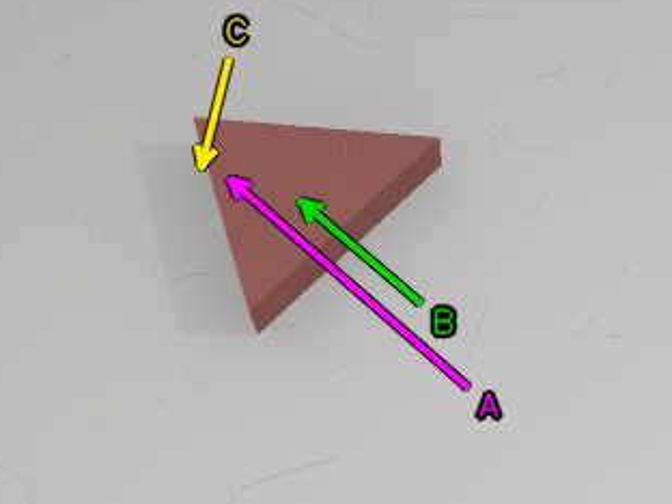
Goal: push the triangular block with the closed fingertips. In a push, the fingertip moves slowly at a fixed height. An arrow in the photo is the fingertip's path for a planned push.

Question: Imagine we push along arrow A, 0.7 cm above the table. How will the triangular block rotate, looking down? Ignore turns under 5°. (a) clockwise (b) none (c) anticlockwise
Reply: a
